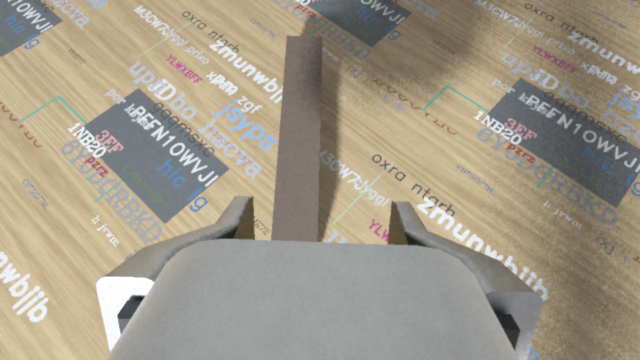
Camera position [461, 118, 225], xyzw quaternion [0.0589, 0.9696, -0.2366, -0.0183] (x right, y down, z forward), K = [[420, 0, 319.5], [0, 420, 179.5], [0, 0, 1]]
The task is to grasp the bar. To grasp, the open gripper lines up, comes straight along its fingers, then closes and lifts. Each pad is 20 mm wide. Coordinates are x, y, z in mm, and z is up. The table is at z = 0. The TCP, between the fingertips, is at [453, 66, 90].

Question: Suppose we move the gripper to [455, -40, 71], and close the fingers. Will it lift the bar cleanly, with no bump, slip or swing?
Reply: No.

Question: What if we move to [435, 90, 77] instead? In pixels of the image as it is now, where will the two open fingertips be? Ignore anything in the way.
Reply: [315, 294] and [448, 299]

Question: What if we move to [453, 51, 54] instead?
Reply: [263, 222] and [368, 226]

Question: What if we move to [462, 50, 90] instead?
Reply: [227, 184] and [356, 189]

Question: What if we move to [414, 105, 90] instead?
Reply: [389, 327] and [540, 333]

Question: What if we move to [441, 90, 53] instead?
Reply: [301, 311] and [418, 315]

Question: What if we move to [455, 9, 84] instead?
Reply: [245, 103] and [355, 106]

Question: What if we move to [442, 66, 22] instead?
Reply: [296, 272] and [390, 275]

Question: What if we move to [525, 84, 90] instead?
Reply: [27, 303] and [174, 308]
